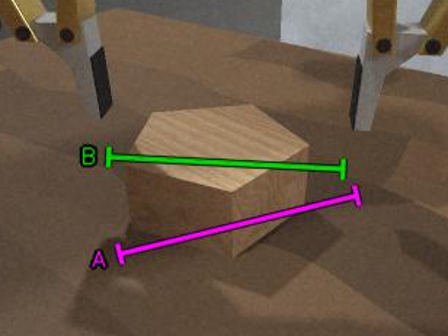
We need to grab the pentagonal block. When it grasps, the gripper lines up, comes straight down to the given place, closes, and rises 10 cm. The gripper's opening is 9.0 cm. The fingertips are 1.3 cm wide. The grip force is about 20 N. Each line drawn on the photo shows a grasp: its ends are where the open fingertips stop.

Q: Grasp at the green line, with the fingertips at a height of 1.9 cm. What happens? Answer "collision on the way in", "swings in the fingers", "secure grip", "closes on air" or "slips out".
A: secure grip
